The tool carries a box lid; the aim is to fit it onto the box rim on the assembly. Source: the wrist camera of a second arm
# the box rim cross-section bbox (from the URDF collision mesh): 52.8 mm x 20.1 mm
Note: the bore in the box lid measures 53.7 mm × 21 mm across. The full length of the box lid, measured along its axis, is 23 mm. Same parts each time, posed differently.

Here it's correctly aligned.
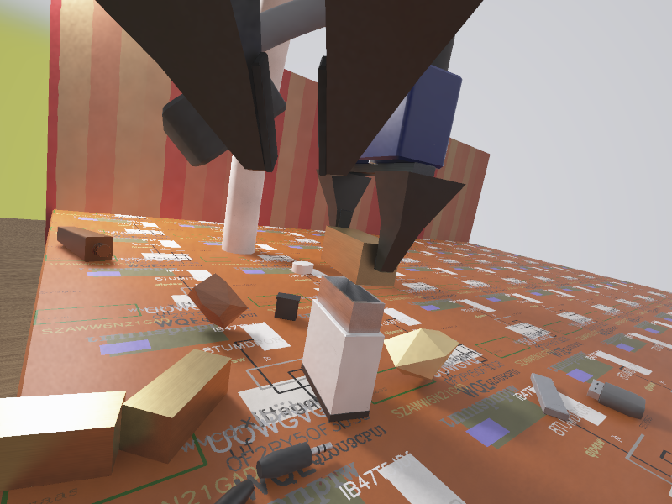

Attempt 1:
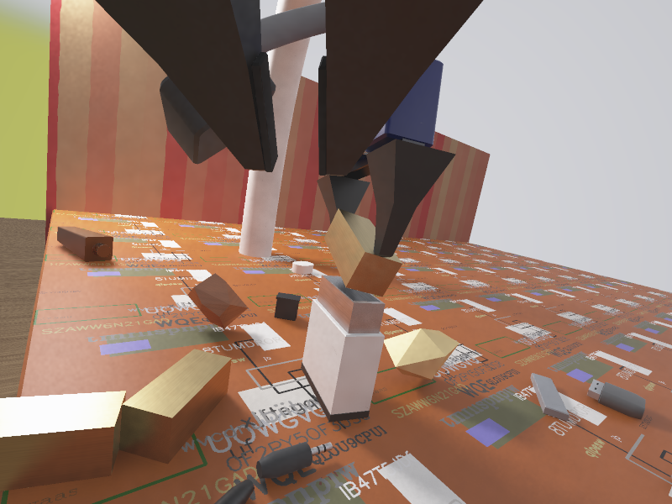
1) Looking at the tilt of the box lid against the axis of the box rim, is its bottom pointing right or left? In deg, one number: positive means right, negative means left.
-16
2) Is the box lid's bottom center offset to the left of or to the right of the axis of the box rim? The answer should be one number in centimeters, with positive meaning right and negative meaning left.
-0.26
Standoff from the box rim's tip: 1.47 cm

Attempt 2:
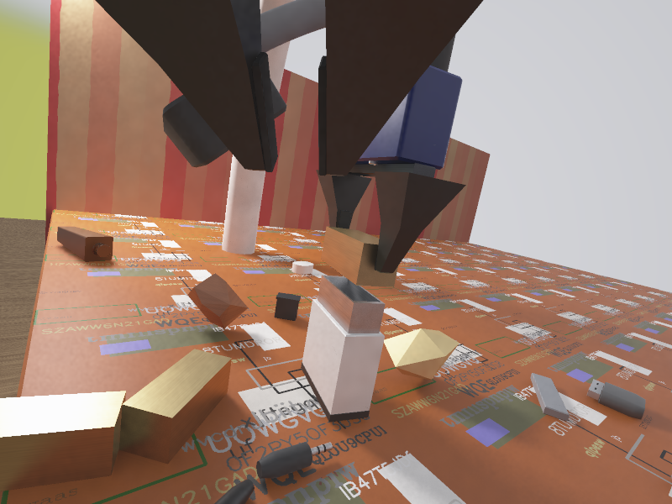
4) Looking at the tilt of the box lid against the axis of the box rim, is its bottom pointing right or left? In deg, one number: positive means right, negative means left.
0
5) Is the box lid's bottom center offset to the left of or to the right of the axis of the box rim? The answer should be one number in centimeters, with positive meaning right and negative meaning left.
0.02
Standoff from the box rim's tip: 1.04 cm

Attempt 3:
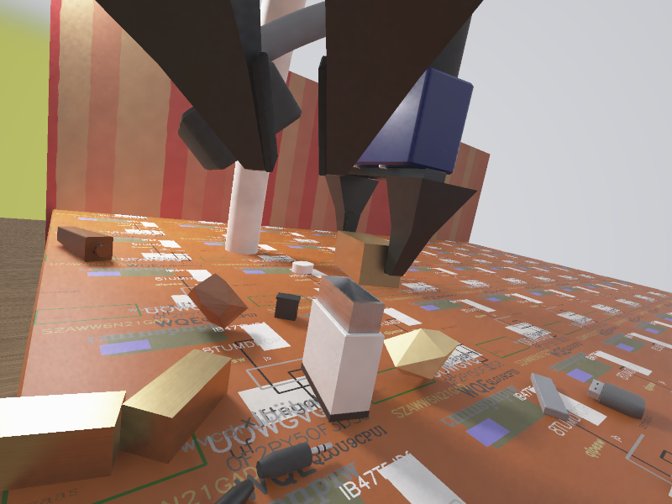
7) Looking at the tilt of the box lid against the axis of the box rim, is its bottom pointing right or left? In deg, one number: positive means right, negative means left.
2
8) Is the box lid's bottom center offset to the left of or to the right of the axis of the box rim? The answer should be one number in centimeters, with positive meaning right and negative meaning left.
0.57
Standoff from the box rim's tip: 0.96 cm
